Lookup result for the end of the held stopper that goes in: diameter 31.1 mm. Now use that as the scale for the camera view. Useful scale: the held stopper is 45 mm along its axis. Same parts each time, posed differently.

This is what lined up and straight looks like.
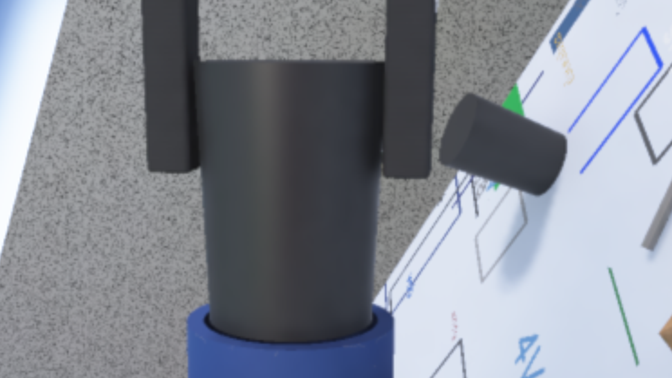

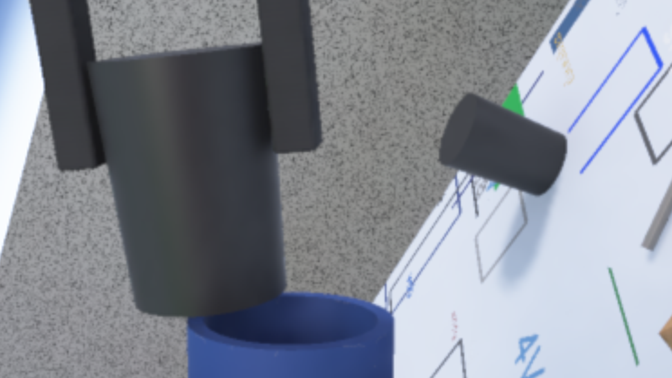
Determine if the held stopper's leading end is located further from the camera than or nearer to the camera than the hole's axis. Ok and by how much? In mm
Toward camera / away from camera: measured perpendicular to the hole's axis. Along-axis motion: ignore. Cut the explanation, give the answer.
Further, 11.9 mm

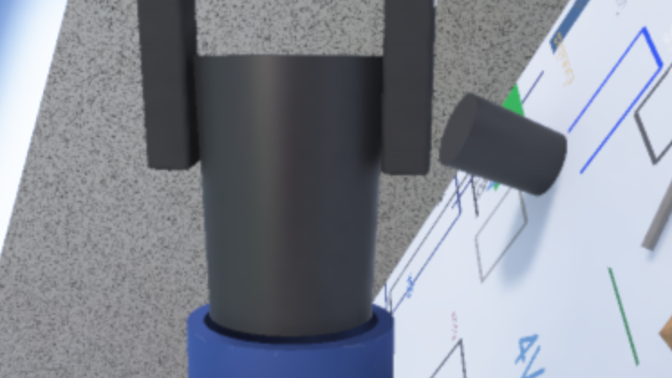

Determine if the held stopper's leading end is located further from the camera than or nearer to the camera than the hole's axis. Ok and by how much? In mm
0.0 mm
